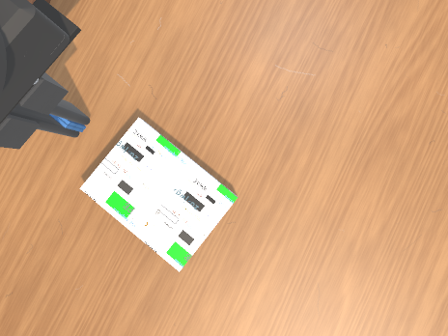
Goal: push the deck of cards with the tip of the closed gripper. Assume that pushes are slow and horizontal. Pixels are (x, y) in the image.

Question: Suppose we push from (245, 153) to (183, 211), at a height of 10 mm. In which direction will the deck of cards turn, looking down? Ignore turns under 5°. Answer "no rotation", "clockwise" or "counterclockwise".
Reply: clockwise
